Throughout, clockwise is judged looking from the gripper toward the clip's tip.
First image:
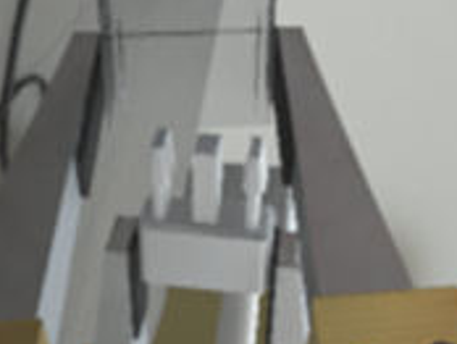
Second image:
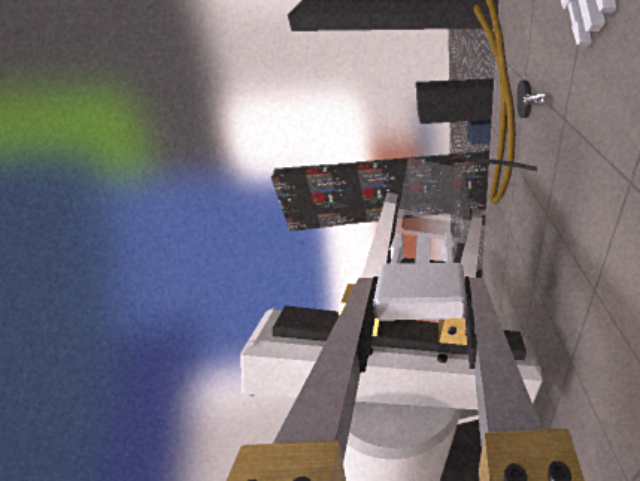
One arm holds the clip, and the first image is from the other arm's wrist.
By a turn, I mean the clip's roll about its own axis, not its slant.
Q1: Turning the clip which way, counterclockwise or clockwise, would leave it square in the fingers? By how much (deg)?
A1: Clockwise, 1.0°
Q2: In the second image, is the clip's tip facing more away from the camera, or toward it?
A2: Away
